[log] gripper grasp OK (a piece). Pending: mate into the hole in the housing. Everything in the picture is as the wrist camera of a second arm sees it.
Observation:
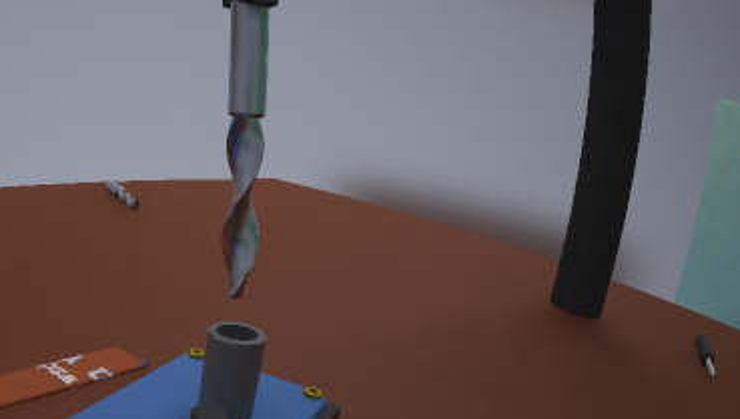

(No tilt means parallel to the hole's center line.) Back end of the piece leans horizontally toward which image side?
Left
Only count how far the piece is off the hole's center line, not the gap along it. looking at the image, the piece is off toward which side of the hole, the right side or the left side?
the left side
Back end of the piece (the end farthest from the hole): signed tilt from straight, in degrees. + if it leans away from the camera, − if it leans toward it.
3.8°
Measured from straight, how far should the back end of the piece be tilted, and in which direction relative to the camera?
3.8°, toward the camera
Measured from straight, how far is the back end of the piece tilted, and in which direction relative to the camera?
3.8°, away from the camera
